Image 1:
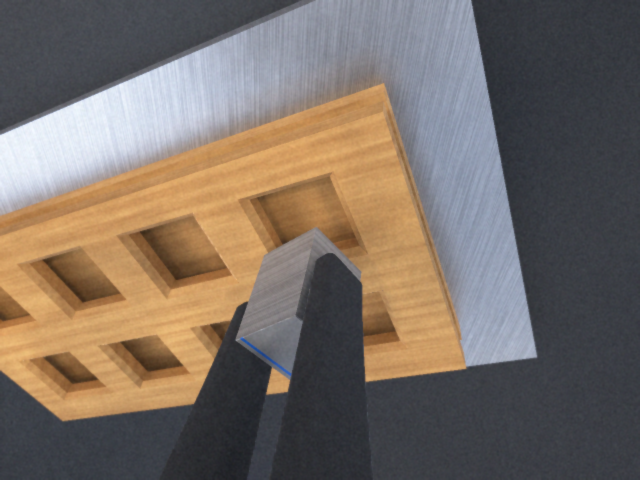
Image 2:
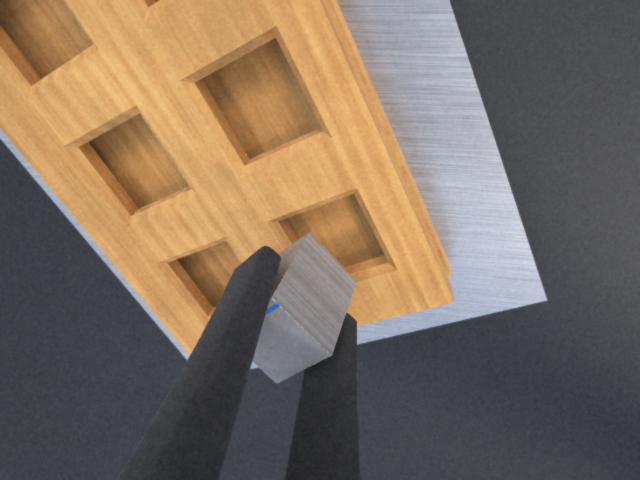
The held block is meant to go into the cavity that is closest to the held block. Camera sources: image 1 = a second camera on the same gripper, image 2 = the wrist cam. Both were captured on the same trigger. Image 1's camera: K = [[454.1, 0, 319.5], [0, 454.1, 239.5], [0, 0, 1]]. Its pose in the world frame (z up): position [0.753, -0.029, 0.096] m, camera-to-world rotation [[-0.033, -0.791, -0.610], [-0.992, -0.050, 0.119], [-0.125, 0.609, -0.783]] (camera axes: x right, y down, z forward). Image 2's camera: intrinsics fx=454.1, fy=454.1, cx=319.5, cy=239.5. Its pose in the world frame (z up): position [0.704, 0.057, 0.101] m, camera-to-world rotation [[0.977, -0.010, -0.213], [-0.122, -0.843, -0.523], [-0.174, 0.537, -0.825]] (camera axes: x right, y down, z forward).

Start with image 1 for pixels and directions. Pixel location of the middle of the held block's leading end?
(312, 262)
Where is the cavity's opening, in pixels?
(304, 227)
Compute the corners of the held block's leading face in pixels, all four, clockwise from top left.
(264, 254), (316, 226), (361, 270), (309, 294)
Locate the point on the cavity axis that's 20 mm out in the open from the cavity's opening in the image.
(291, 277)
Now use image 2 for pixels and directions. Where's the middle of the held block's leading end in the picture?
(309, 272)
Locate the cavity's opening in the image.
(332, 246)
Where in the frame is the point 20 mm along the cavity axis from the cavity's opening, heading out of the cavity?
(319, 292)
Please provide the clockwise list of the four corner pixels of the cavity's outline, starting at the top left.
(276, 225), (352, 197), (388, 266), (314, 288)
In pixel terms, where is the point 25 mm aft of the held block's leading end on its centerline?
(277, 337)
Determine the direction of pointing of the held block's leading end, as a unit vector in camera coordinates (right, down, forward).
[0.26, -0.51, 0.82]
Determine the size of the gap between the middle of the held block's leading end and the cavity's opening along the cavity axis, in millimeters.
8 mm
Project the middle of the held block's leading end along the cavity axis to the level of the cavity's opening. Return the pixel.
(315, 255)
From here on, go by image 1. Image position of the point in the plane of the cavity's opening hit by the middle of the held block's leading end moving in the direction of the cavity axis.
(316, 243)
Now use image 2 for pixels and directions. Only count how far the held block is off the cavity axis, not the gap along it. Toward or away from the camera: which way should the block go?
Toward the camera
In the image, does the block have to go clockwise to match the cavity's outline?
Yes.
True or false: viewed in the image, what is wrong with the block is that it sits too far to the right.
False
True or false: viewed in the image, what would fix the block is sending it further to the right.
True
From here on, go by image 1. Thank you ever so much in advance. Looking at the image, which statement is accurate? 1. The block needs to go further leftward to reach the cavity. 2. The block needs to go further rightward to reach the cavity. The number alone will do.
1
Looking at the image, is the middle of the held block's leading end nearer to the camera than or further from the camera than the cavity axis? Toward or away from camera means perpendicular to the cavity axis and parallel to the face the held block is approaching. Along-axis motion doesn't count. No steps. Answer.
Further
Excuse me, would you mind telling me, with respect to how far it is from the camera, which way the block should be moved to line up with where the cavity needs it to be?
Nearer the camera
